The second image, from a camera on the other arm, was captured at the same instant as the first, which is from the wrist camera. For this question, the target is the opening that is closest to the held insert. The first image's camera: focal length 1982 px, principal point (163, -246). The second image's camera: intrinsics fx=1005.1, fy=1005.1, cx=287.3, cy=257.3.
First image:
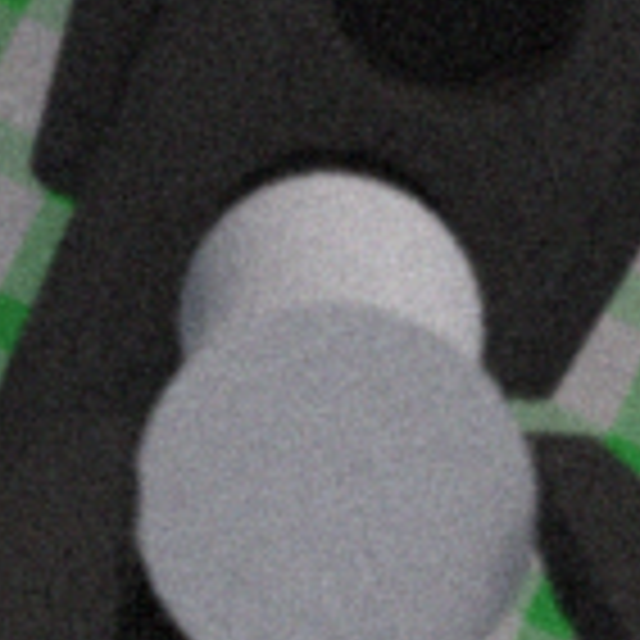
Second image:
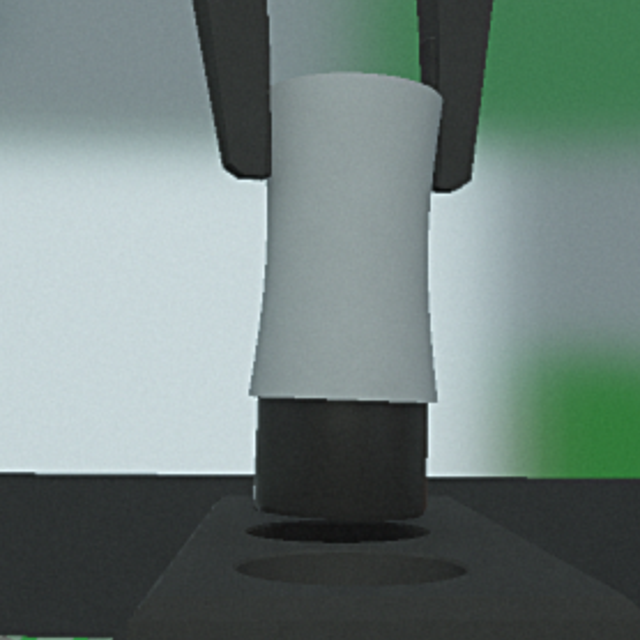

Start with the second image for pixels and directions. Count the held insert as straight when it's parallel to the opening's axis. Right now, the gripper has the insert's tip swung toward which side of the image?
Left
